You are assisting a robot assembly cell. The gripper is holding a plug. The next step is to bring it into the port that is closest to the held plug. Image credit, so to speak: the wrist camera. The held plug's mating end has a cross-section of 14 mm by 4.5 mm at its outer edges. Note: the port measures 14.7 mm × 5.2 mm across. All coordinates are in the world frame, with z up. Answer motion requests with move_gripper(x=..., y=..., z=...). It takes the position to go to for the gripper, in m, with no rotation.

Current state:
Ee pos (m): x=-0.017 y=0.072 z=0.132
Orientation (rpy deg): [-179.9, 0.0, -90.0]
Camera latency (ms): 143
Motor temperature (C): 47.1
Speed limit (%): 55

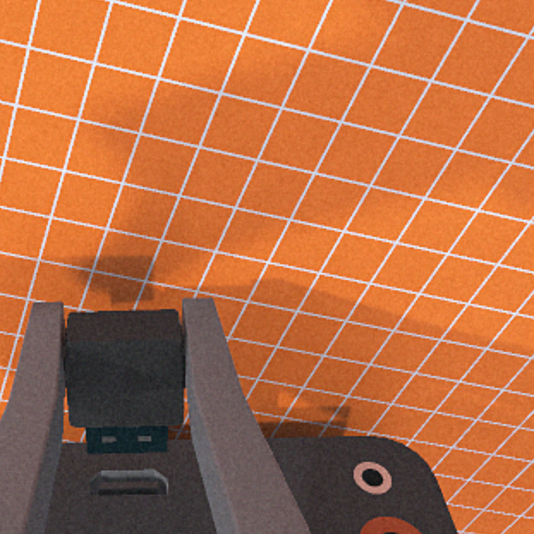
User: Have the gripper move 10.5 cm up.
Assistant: move_gripper(x=-0.017, y=0.072, z=0.237)
